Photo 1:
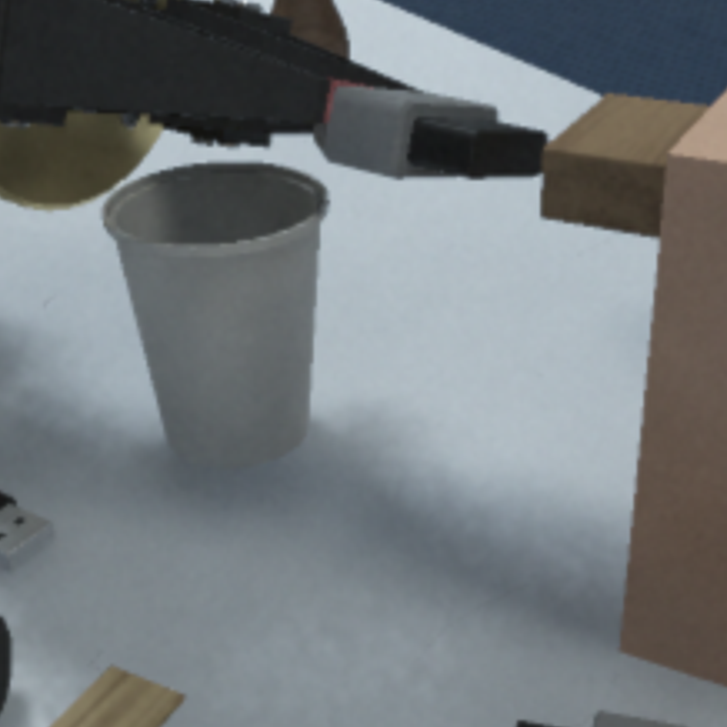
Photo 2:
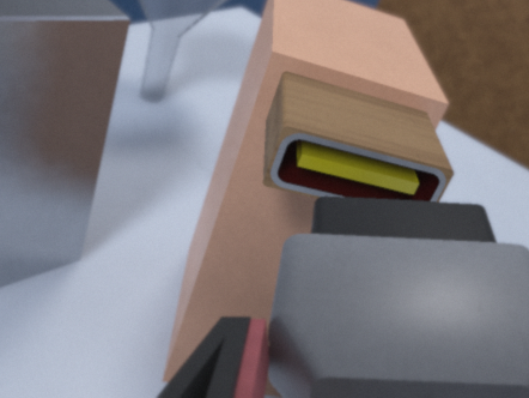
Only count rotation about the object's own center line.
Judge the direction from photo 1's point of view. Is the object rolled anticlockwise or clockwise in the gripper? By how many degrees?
3° anticlockwise

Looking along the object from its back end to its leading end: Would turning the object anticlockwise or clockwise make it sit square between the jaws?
Anticlockwise
